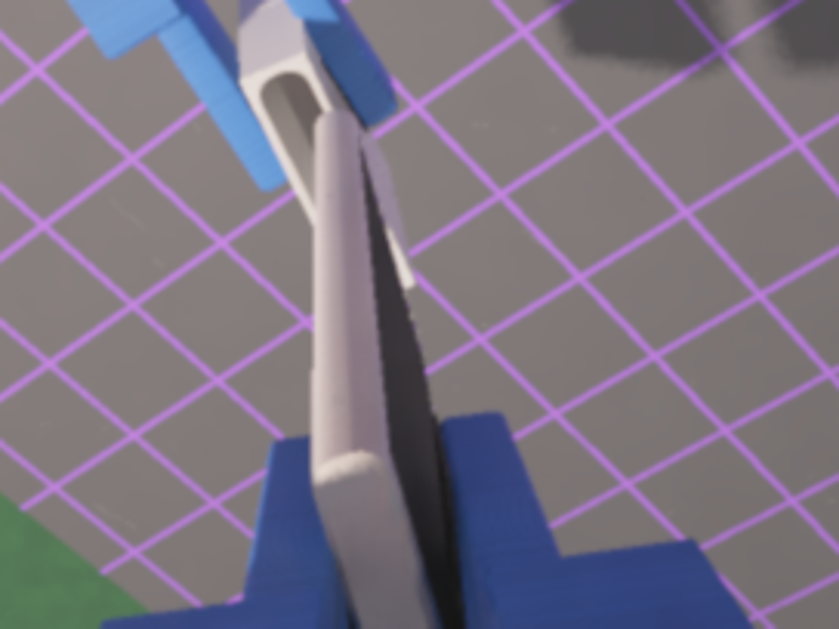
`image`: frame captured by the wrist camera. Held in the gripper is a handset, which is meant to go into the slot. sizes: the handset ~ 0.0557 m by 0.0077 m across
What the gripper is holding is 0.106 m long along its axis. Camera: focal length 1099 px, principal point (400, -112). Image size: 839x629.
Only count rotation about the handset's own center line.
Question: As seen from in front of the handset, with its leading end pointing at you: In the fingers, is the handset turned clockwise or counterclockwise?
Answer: Clockwise
